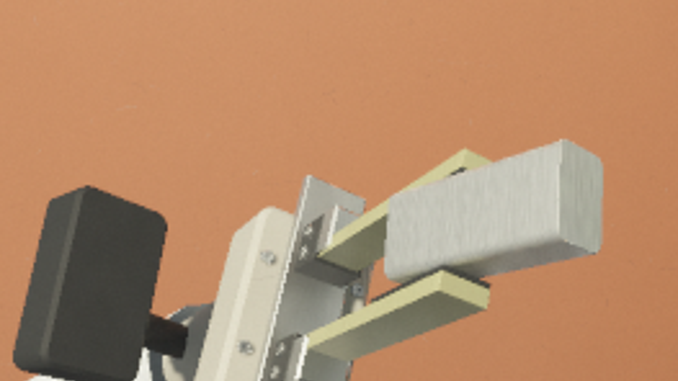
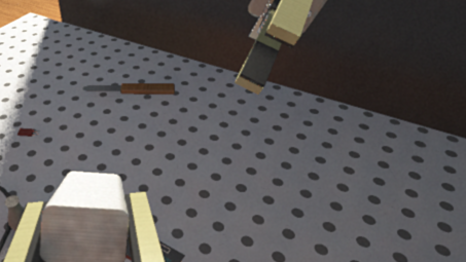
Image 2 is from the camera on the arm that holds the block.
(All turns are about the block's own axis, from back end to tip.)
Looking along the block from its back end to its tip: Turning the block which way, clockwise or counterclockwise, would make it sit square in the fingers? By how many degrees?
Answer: counterclockwise, 9.3 degrees
